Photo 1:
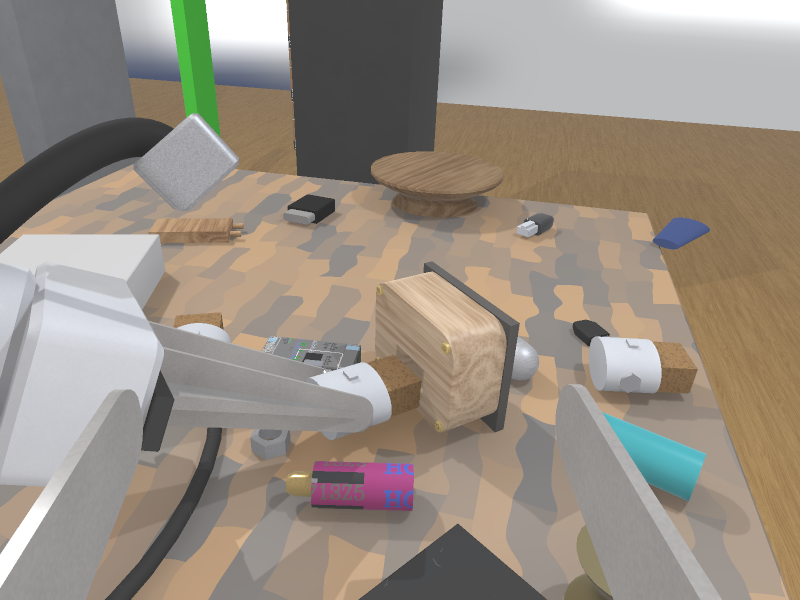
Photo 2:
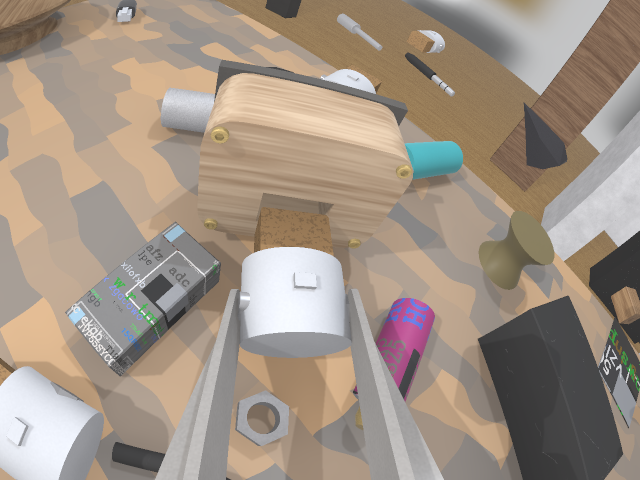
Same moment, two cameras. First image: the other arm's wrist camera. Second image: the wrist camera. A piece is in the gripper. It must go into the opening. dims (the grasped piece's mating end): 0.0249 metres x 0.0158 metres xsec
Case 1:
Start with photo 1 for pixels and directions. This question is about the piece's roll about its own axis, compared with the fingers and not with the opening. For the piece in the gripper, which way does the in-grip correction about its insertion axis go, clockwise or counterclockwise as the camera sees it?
counterclockwise
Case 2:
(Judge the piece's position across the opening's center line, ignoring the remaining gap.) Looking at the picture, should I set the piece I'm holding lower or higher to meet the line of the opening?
higher
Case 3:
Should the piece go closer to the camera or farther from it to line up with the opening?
Closer
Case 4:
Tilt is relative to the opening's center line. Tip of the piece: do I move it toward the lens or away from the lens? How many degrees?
Toward the lens, 2.4°
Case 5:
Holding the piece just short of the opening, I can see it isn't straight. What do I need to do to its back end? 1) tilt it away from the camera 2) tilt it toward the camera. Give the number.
1
